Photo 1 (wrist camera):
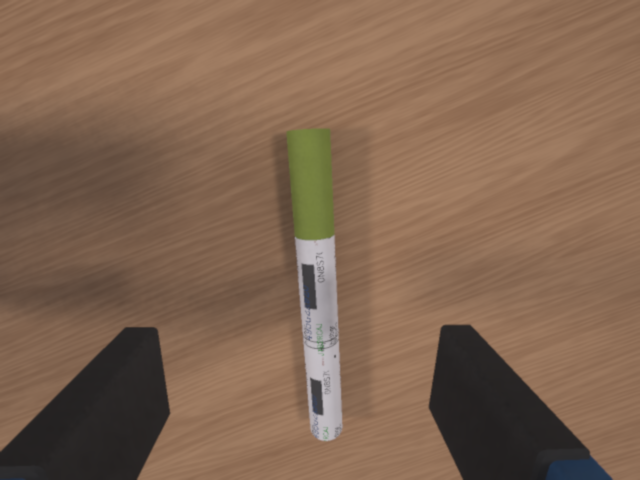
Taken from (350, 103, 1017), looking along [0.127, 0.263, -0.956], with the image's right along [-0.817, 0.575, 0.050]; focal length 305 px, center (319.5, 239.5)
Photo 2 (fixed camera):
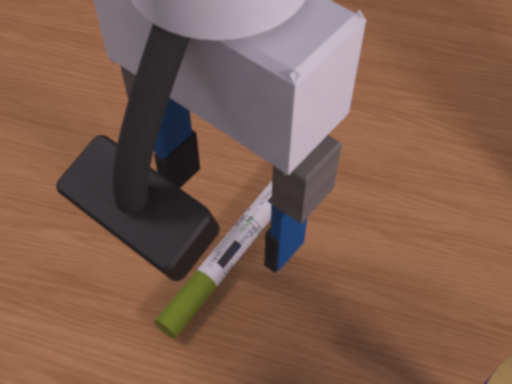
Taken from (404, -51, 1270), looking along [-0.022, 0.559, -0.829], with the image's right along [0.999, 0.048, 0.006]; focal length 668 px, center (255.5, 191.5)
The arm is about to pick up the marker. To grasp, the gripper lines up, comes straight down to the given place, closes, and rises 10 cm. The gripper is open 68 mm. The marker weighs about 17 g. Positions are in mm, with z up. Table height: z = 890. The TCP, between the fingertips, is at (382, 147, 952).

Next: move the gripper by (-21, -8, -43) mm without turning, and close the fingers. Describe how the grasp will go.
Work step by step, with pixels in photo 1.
Open fingertips: (244, 246) and (425, 247)
Their height above the table: 19 mm
Way in: clear.
Between the pads: nothing. They close 3 mm short of it.
Answer: The fingers miss it, and close on air.

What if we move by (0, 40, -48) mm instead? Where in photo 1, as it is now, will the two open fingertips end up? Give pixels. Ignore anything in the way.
(279, 355) and (432, 353)

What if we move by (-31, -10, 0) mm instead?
(235, 272) and (525, 272)

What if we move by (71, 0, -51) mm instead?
(94, 372) and (250, 370)

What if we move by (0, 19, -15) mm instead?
(228, 378) and (442, 374)
